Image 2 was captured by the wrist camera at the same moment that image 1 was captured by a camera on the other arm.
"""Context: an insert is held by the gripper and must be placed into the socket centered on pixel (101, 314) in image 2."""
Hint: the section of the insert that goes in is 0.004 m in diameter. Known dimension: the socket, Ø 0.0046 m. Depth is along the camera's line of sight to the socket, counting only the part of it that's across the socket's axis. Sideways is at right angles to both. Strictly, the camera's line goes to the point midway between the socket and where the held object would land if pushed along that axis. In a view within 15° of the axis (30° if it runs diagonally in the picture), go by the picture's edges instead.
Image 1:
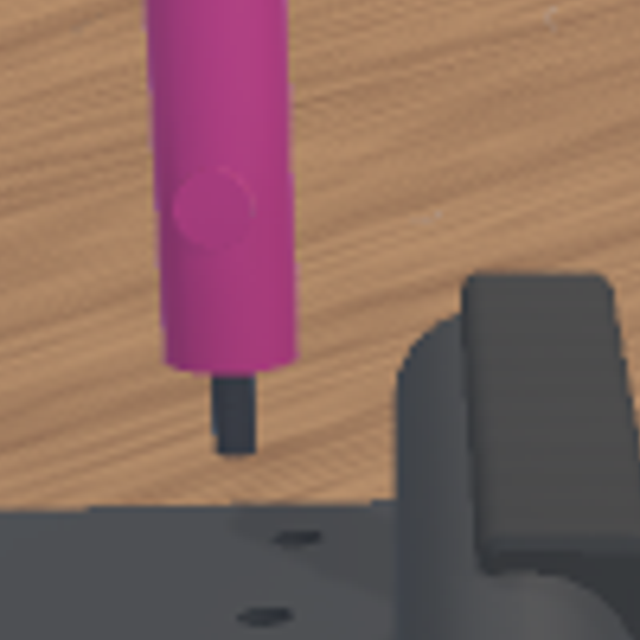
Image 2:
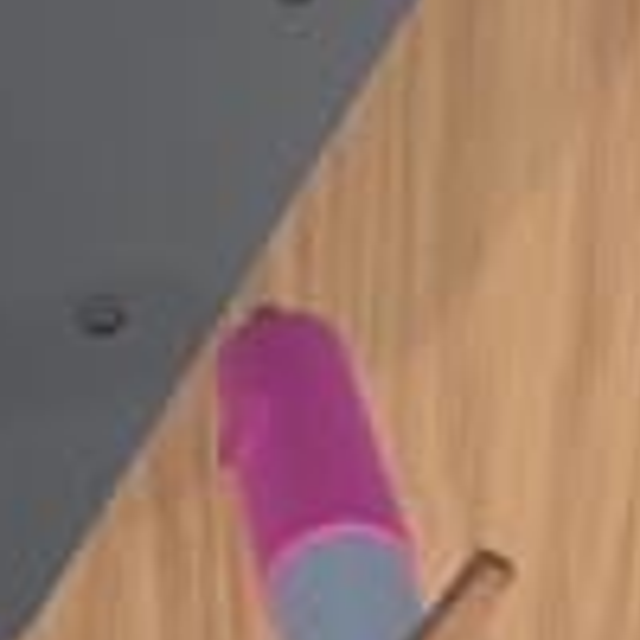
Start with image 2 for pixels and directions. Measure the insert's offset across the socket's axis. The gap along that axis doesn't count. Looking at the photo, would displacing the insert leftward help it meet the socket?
Yes

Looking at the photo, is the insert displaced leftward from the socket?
No
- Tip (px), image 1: [235, 451]
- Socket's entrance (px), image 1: [298, 538]
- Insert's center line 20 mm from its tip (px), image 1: [225, 234]
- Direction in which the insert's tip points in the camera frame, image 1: [0.02, 0.94, 0.34]
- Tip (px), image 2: [267, 323]
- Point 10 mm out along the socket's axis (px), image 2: [113, 364]
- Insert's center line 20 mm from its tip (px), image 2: [298, 435]
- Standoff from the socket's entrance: 4 mm
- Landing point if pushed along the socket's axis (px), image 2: [260, 302]
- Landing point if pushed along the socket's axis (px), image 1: [238, 495]
